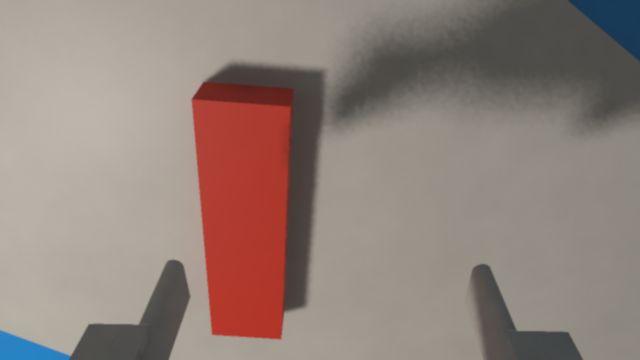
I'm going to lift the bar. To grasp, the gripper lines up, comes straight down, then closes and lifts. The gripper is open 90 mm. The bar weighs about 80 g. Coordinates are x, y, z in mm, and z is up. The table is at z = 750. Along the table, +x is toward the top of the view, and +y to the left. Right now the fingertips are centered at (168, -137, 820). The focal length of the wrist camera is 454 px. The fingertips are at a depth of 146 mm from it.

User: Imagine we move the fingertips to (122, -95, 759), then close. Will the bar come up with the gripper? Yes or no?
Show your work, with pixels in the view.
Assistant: Open fingertips: (150, 257) and (333, 260)
Their height above the table: 9 mm
Way in: clear.
The fingers overlap it by 9 mm from their tips.
Width at the pads: 37 mm
Once gripped, the pads press on it about 5° from head-on.
Weight: about 80 g
Center of mass: (247, 227), 20 mm horizontally from the middle of where it's gripped
The pads can hold that.
Answer: Yes

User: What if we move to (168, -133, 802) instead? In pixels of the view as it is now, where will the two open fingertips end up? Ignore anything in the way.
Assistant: (190, 243) and (444, 246)

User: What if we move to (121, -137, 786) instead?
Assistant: (224, 302) and (429, 305)
